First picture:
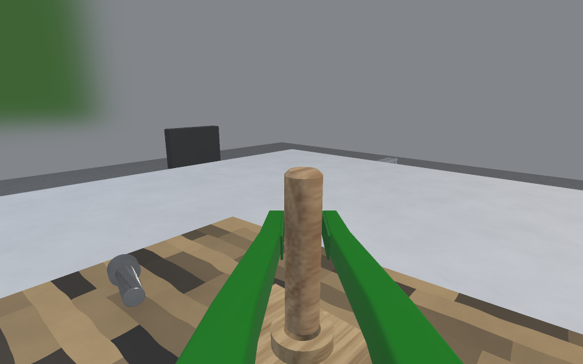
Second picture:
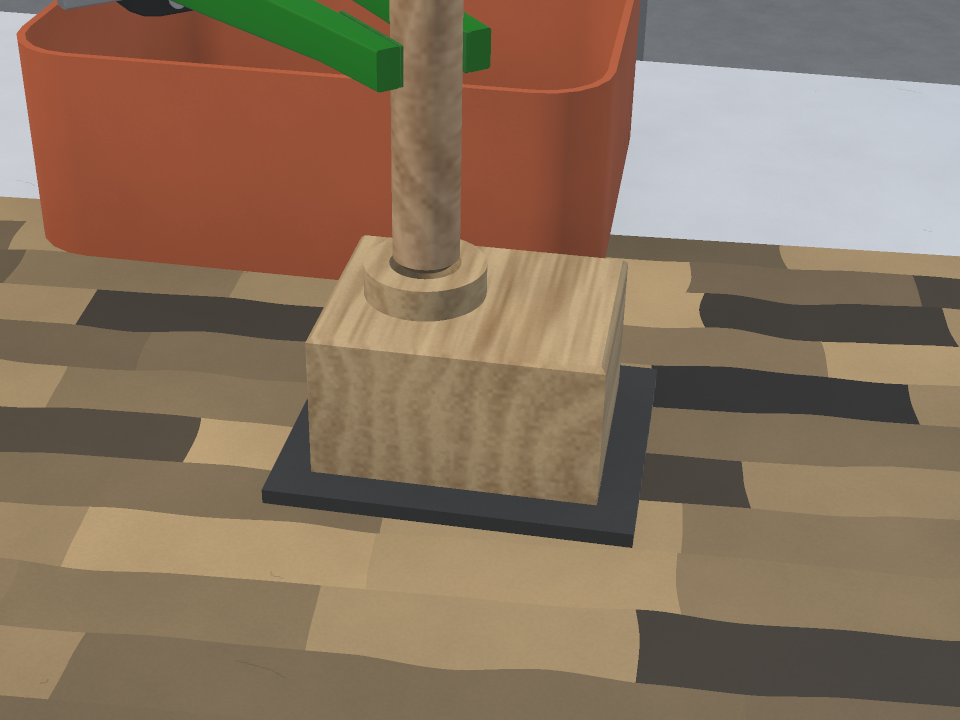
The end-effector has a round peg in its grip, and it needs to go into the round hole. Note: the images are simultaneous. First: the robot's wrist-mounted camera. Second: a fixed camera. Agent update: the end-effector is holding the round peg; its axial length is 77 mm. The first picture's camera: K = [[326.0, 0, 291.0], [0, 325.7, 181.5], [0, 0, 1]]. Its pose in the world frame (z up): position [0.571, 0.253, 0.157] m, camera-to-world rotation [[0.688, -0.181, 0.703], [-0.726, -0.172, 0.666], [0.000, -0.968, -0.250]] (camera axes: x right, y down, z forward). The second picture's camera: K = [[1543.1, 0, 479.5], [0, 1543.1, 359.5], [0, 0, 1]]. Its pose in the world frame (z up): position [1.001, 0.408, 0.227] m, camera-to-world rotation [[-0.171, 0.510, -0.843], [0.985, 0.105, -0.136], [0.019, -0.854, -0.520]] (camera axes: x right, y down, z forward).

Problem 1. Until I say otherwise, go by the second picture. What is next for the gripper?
It's lined up and straight, so slide it straight in.
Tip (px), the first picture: [302, 327]
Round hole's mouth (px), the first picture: [302, 327]
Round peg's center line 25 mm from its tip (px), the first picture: [302, 280]
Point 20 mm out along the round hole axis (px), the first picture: [302, 290]
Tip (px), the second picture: [426, 261]
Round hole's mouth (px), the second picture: [425, 262]
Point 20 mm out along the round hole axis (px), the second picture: [425, 187]
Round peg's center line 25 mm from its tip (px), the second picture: [426, 167]
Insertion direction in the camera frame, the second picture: [-0.02, 0.85, 0.52]
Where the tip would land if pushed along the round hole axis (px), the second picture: [426, 262]
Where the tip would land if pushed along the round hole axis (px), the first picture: [302, 327]
